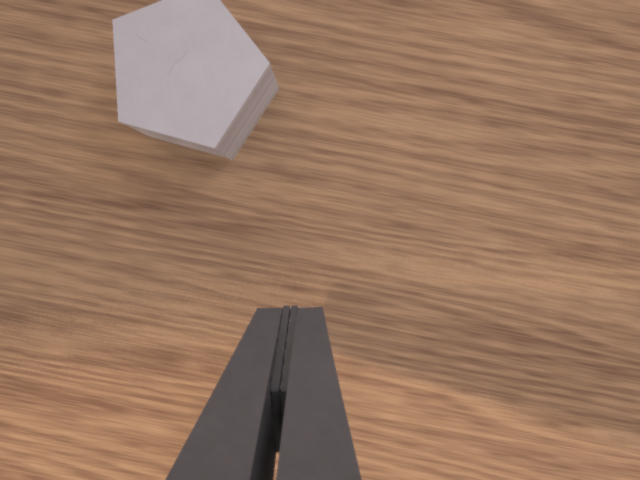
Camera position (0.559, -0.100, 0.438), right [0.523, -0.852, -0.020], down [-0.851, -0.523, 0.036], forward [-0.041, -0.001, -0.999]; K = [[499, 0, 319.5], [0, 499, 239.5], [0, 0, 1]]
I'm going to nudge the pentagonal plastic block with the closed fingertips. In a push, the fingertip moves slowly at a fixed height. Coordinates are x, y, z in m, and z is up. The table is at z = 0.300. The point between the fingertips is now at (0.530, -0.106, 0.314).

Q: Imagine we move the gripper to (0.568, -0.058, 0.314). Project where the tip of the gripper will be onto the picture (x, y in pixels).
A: (202, 101)

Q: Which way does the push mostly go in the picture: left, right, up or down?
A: up

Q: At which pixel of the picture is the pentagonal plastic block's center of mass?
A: (196, 80)

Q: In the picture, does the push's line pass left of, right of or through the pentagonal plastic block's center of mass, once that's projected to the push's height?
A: Through it

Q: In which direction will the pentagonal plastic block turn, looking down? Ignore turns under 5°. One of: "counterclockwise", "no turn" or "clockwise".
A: no turn

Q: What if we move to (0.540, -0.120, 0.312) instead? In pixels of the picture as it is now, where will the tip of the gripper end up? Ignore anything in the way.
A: (356, 327)

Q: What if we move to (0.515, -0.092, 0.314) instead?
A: (212, 354)
